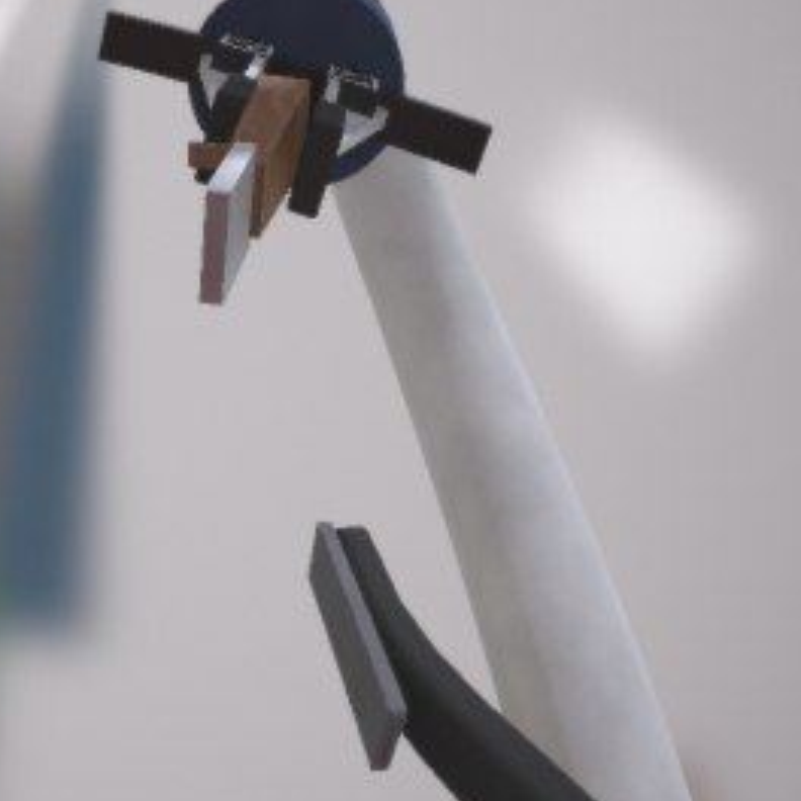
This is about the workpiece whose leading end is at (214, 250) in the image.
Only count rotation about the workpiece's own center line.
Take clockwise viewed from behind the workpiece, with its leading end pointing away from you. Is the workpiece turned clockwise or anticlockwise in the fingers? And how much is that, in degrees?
11 degrees clockwise
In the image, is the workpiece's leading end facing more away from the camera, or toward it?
toward
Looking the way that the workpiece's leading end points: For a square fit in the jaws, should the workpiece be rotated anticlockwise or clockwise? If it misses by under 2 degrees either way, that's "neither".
anticlockwise
